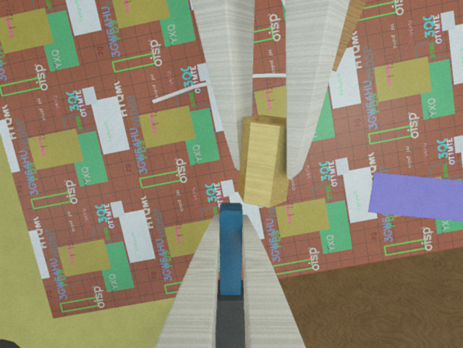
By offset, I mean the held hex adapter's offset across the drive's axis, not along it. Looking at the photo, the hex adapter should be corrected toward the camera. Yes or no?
No
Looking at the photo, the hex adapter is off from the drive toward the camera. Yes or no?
Yes
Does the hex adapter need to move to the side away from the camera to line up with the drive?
Yes
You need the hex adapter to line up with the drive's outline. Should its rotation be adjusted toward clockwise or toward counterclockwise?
It should be adjusted toward counterclockwise.
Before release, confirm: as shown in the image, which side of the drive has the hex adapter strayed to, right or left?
Right
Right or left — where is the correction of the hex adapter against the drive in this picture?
Left
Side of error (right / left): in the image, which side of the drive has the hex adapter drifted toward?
Right
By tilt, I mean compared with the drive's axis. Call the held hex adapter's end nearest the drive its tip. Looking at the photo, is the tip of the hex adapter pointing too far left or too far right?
It's pointing too far left.
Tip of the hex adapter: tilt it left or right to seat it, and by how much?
Right by 3°
